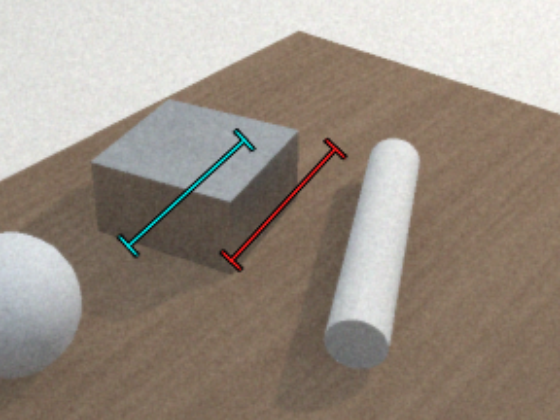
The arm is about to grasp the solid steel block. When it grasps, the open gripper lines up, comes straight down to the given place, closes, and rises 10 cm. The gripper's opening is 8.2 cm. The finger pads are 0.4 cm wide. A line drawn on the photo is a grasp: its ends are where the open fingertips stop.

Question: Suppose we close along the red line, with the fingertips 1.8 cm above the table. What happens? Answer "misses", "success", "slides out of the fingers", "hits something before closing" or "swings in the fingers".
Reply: misses
